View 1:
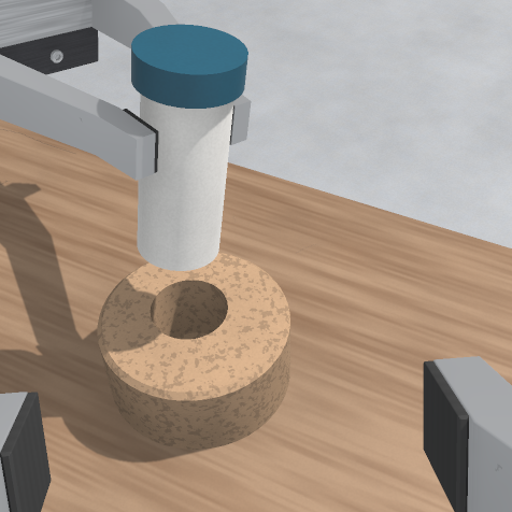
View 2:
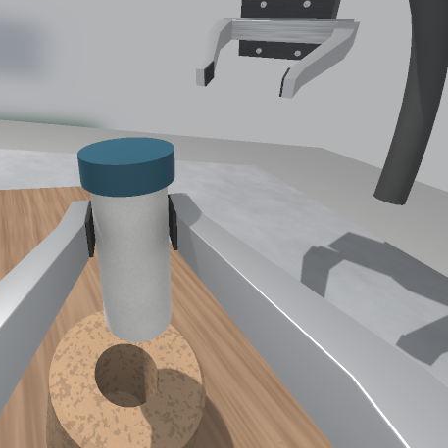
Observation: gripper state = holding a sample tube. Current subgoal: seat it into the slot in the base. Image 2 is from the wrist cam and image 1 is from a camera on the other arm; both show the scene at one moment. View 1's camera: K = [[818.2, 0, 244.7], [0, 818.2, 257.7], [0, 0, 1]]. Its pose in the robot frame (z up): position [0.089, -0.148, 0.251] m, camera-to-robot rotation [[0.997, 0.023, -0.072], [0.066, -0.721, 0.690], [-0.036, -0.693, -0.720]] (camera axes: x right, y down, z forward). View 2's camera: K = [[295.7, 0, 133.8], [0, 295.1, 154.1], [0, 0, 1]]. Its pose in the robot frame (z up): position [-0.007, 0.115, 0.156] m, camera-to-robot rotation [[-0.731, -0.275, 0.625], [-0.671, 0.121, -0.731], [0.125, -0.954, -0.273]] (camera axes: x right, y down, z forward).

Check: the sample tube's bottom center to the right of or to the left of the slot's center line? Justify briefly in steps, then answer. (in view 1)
Bottom at [178, 247], slot at [189, 308]
Gap along the axis ≈ 31.2 mm
Pushed straight in, it lands at [186, 309]
Its miss has a component of 2.5 px to the left
Scale that way ≈ 2.85 px/mm
Offset = 2.5 / 2.85 = 0.9 mm
Answer: Left
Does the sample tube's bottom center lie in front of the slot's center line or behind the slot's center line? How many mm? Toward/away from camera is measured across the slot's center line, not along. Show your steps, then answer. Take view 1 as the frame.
View 1: bottom at [178, 247], slot at [189, 308]
View 2: bottom at [138, 314], slot at [126, 372]
Let g be the gap along the axis, d the offset away from view 1's camera, and s the offset to the right in view 1
s ≈ -0.9 mm
In view 1 it looks 20.2 mm out along the axis: 0.65 g + 0.76 d = 20.2
In view 2 it looks 19.1 mm out along the axis: 0.62 g - 0.73 d + 0.31 s = 19.1
Solving: g = 31.2 mm, d = -0.1 mm
Answer: 0.1 mm in front
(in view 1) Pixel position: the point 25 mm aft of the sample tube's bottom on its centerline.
[182, 182]
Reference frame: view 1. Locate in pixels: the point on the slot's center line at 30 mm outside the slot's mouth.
[181, 248]
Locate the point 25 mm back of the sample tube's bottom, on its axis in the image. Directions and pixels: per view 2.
[134, 261]
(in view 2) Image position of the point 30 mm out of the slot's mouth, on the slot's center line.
[135, 316]
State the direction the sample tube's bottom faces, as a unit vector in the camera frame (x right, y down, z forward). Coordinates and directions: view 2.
[0.06, 0.95, 0.29]
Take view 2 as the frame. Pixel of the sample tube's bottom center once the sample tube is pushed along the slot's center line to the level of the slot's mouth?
[128, 373]
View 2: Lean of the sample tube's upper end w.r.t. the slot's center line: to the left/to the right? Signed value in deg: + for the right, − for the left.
-11
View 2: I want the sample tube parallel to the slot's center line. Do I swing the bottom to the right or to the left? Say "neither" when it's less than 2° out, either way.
Left
